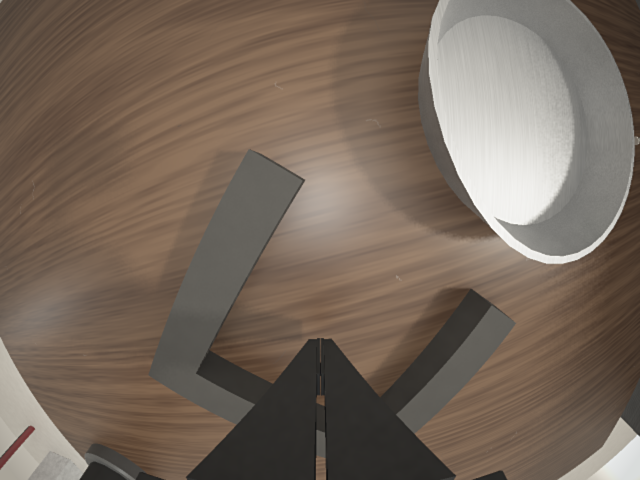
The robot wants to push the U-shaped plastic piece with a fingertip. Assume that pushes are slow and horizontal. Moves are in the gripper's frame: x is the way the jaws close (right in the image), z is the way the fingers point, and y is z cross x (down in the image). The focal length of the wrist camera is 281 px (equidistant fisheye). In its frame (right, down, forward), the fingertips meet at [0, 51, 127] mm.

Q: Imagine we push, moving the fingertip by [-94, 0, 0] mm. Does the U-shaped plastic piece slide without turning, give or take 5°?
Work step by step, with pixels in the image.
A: The push goes from [320, 348] to [148, 335].
In the image, it goes mostly left.
The center of mass is at [310, 374]. Projected to the push's height, it's at [310, 379].
The push's line passes above the center of mass.
Pushing left, above the center of mass, turns it counterclockwise.
Answer: No

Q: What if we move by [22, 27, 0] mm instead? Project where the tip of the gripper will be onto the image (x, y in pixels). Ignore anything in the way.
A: [362, 387]
